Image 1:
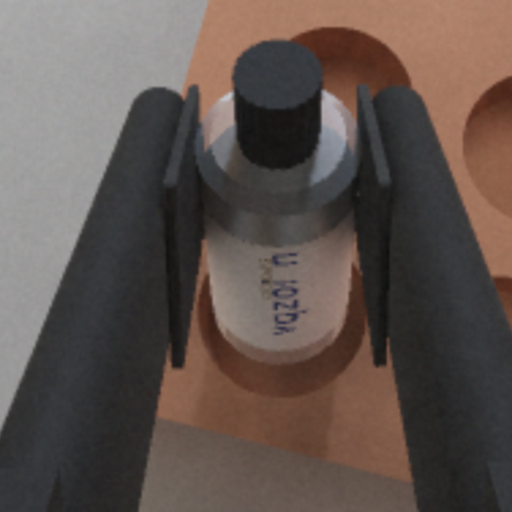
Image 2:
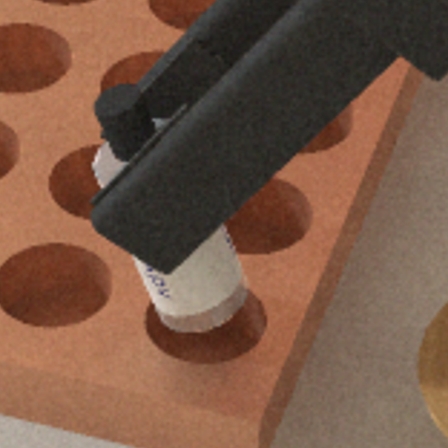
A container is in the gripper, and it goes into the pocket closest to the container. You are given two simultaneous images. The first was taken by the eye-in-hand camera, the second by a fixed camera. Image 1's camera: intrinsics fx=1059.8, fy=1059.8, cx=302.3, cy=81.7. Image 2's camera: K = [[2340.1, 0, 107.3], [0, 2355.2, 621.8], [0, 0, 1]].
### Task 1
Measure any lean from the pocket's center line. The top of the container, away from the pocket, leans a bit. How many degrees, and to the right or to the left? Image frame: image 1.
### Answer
2° to the right
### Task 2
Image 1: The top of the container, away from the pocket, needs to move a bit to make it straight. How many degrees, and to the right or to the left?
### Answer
2° to the left
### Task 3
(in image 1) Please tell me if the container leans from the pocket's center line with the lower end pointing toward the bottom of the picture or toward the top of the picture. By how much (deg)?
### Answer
19° down
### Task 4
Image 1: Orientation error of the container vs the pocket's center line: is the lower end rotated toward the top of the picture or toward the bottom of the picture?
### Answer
Down
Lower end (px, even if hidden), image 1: (280, 306)
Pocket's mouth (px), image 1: (282, 309)
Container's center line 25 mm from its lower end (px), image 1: (279, 223)
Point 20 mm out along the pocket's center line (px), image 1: (276, 290)
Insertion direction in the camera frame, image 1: [0.03, 0.33, 0.94]
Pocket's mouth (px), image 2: (205, 319)
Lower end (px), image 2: (206, 305)
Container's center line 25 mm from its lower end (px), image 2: (169, 220)
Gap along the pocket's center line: 4 mm
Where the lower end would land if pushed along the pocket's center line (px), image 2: (206, 320)
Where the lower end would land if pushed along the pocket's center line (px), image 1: (282, 310)
